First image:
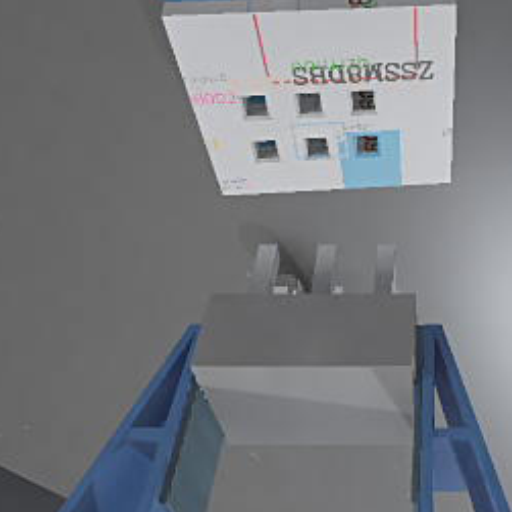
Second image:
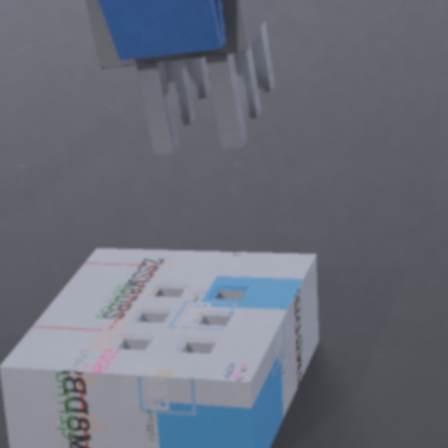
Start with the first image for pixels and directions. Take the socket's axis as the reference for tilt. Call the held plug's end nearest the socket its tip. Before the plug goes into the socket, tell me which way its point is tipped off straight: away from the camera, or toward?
Away
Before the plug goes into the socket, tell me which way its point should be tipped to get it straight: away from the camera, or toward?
Toward
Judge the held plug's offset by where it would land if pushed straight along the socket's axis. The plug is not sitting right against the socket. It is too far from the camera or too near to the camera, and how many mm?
Too far from the camera, by 7 mm.
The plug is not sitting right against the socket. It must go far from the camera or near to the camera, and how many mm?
Near to the camera, by 7 mm.
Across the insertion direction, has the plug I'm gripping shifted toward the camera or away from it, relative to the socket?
It has shifted away from the camera.
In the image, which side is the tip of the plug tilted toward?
Right
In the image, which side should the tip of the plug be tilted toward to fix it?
Left
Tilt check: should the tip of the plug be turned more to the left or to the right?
left
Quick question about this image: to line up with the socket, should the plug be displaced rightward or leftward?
It should be displaced leftward.
